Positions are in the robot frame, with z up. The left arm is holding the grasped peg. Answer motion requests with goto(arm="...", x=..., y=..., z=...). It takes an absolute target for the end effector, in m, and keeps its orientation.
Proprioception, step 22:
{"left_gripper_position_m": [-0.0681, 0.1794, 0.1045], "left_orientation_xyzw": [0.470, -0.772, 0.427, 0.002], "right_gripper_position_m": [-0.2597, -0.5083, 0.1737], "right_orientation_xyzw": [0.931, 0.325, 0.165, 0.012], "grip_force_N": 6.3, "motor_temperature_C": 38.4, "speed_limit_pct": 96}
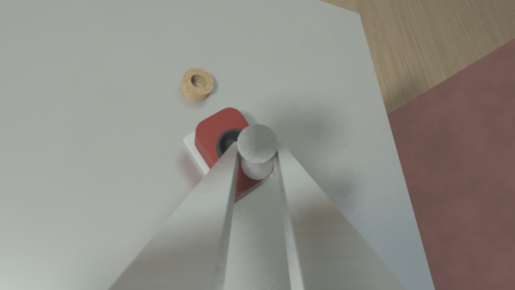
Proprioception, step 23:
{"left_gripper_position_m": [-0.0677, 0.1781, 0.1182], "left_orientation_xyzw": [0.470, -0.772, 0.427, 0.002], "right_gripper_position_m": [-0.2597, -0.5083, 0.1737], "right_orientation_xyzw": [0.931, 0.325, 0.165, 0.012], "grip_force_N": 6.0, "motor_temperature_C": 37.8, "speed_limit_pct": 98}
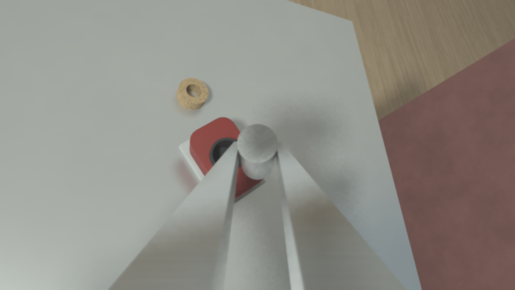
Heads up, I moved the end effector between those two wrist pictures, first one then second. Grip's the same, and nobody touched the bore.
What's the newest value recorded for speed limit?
98%
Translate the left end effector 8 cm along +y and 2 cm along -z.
goto(arm="left", x=-0.0677, y=0.2581, z=0.0982)
